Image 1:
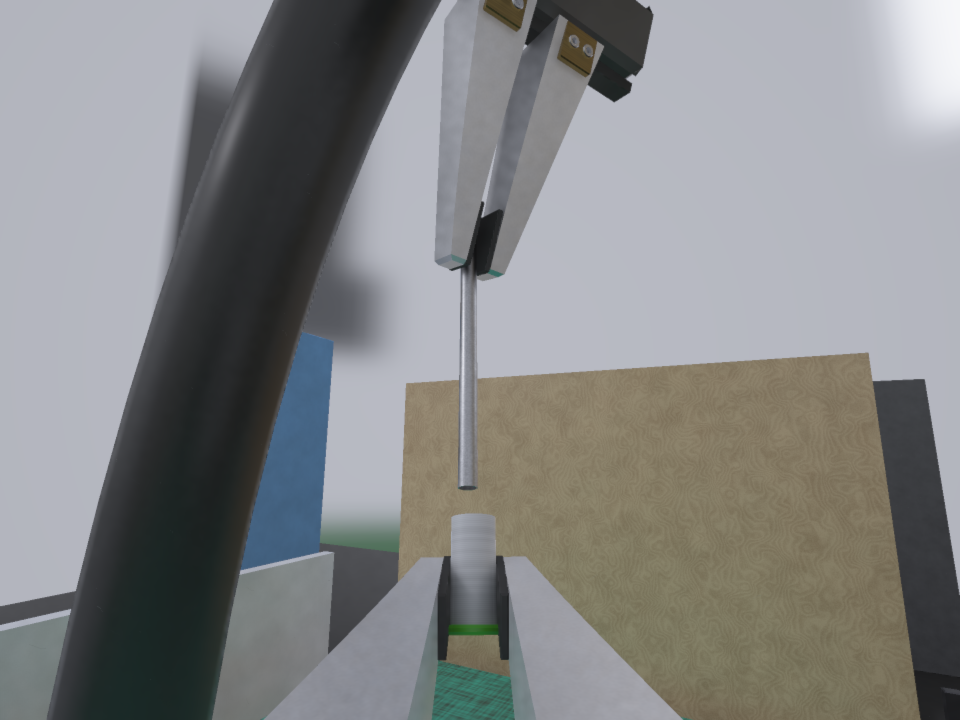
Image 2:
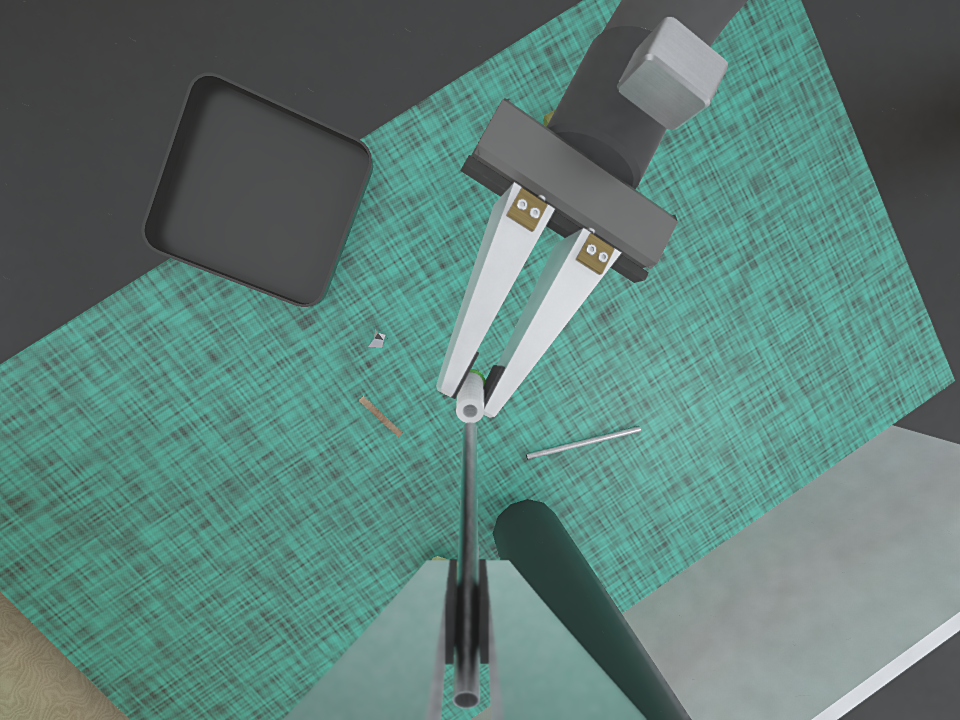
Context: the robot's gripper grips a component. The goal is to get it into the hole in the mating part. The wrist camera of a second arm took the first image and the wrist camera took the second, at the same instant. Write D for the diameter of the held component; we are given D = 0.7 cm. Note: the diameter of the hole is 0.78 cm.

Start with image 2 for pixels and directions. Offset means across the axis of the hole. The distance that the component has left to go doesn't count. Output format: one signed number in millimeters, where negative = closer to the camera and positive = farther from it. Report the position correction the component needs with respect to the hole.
-3.7
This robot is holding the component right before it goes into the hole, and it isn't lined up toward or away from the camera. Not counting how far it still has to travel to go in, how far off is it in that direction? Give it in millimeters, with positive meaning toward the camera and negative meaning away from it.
-3.7 mm
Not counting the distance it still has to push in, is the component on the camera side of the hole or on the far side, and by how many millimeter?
On the far side, 3.7 mm.
